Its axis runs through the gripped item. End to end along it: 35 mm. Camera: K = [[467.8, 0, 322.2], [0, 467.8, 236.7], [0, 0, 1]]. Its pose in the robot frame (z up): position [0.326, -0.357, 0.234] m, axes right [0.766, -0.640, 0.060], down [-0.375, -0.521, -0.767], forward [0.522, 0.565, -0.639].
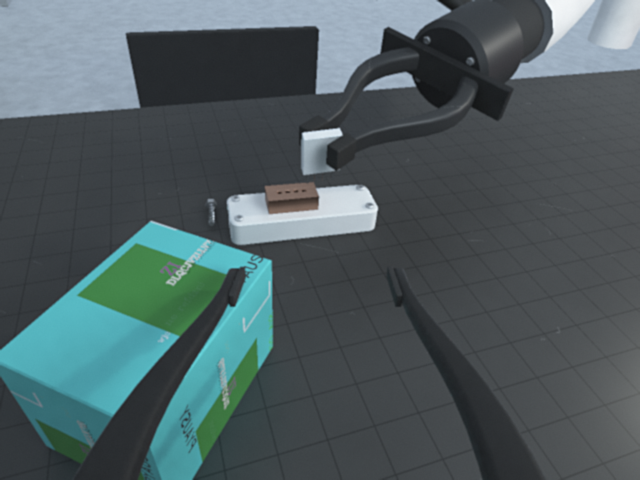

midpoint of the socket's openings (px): [291, 191]
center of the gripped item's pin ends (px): [319, 180]
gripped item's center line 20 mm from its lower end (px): [321, 155]
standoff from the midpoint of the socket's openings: 10.8 mm
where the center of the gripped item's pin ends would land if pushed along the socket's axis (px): [318, 195]
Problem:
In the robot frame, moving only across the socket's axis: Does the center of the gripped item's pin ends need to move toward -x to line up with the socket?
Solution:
yes
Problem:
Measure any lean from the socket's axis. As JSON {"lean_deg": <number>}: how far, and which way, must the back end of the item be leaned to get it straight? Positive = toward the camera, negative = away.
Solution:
{"lean_deg": -11}
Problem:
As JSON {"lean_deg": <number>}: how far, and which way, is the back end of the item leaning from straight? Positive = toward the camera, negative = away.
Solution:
{"lean_deg": 11}
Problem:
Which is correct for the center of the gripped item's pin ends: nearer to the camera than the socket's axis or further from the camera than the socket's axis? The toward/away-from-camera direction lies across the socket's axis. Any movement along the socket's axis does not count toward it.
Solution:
nearer
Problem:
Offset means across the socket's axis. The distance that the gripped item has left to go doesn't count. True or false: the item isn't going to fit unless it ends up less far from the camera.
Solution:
False
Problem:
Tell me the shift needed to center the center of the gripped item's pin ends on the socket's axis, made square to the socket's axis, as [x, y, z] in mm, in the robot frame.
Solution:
[-10.8, 13.1, 0.0]
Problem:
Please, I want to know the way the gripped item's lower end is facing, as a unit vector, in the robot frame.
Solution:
[0.13, 0.14, -0.98]
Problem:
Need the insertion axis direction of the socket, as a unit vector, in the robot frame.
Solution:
[0.00, 0.00, -1.00]
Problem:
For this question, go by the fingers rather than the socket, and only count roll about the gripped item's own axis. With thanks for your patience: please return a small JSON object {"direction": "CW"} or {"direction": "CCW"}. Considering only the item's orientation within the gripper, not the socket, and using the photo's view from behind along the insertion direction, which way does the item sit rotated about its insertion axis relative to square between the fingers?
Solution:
{"direction": "CW"}
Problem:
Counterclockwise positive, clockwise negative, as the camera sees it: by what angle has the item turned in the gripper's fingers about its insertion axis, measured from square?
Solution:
-31°
